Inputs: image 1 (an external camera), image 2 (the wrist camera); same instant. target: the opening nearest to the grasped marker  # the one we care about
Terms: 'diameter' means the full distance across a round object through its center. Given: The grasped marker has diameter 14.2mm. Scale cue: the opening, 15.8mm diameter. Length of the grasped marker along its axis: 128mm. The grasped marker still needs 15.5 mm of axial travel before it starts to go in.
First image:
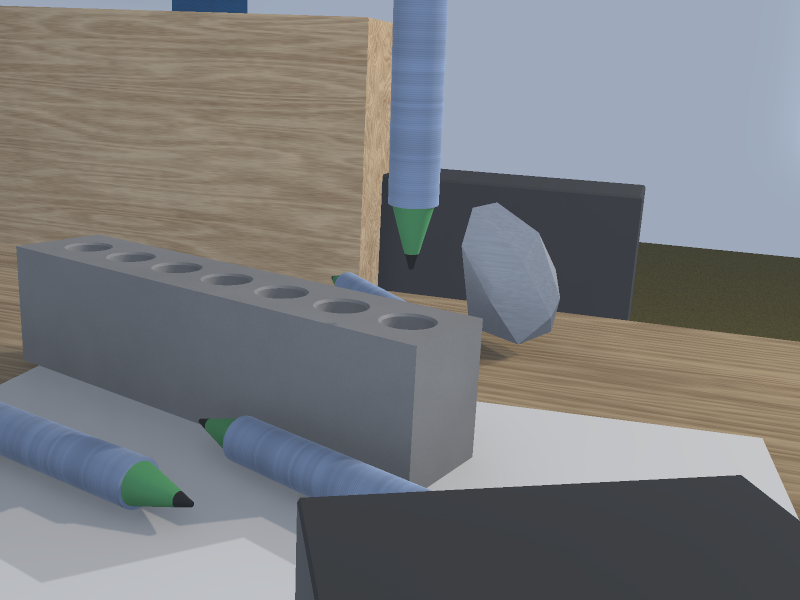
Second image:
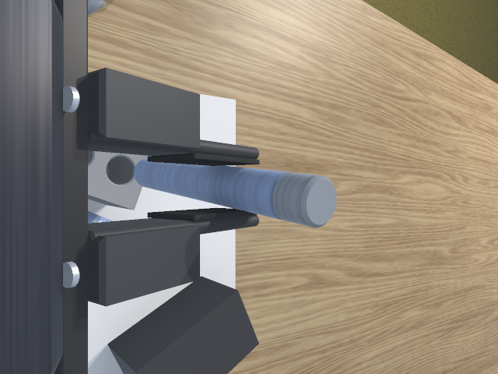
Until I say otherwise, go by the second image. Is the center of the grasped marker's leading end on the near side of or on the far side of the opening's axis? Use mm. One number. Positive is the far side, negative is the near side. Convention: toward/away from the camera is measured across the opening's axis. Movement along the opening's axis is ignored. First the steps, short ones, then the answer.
The second image: leading end at (132, 170), opening at (121, 170)
The first image: leading end at (411, 269), opening at (407, 321)
Let g be the gap along the axis, d the offset away from the second image's camera, and s the offset downward in the second image
s ≈ 0.0 mm
In the second image it looks 5.6 mm out along the axis: 0.36 g + 0.93 d = 5.6
In the first image it looks 14.9 mm out along the axis: 0.96 g - 0.05 d - 0.27 s = 14.9
Solving: g = 15.5 mm, d = 0.0 mm
So: 0.0
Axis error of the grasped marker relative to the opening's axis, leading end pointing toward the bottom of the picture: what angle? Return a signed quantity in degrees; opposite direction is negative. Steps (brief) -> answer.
Leading end at (132, 170)
50 mm back along its center line: (179, 178)
If it were straight, that would be at (179, 169)
The difference has a component of 8.7 px toward the bottom of the picture
At about 2.38 px/mm, that's 8.7 / 2.38 = 3.7 mm
Its tail end leans asin(3.7 / 50) = 4° that way, so its leading end points toward the top of the picture
So: -4
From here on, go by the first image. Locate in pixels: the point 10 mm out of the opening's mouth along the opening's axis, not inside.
(409, 287)
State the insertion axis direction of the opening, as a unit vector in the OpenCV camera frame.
[-0.05, 0.97, 0.25]
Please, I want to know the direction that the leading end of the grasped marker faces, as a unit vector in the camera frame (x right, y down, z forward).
[-0.03, 0.95, 0.32]
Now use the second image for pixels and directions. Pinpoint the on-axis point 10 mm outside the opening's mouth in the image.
(128, 170)
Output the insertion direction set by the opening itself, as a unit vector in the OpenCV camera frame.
[-0.63, -0.03, 0.77]
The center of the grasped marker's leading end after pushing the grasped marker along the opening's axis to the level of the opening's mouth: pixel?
(121, 170)
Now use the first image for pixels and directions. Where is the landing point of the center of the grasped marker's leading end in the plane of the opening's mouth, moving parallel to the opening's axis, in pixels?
(408, 321)
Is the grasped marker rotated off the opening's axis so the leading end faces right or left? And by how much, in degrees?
1° right
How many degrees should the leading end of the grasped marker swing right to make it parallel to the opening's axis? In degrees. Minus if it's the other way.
-1
